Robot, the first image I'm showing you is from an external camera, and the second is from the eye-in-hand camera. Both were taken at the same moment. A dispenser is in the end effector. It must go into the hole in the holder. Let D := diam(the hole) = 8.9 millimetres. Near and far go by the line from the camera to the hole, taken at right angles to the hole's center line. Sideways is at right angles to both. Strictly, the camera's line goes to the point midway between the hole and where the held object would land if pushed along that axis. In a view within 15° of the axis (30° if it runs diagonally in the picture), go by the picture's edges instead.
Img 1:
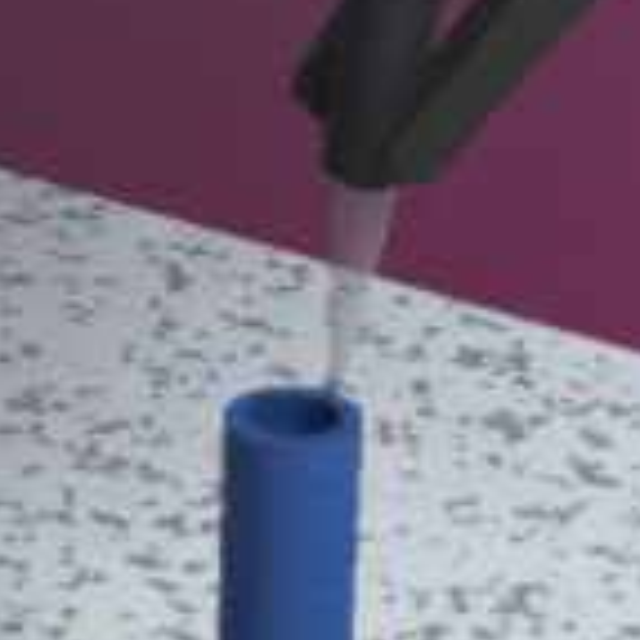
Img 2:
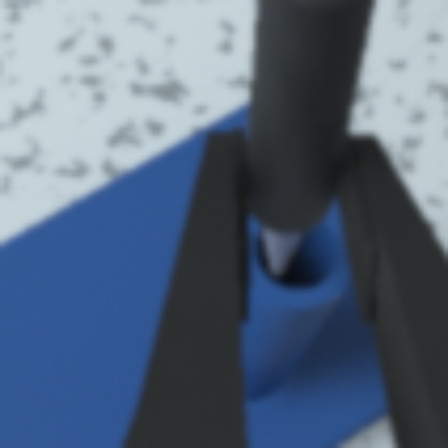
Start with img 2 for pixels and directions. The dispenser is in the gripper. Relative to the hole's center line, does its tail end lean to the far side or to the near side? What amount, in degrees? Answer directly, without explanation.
4.1° to the near side
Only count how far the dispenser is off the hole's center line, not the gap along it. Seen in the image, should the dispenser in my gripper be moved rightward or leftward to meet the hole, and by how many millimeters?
Rightward, 0.9 mm
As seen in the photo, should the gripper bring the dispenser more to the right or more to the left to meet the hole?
It should bring it more to the right.
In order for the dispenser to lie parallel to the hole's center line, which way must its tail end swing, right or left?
Right
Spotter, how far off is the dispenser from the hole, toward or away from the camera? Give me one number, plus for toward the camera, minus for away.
+3.5 mm
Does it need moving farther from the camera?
Yes.
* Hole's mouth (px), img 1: x=293, y=415
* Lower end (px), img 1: x=333, y=401
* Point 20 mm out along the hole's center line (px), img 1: x=300, y=210
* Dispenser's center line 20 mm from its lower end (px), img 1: x=362, y=203
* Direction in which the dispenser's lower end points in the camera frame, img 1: [-0.09, 0.81, 0.58]
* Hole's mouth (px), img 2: x=296, y=250
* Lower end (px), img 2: x=277, y=269
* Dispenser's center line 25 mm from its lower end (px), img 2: x=289, y=186
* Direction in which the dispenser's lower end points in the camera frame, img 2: [-0.02, 0.48, 0.88]
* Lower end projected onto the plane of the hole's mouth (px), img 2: x=275, y=274
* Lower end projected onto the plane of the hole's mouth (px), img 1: x=332, y=417
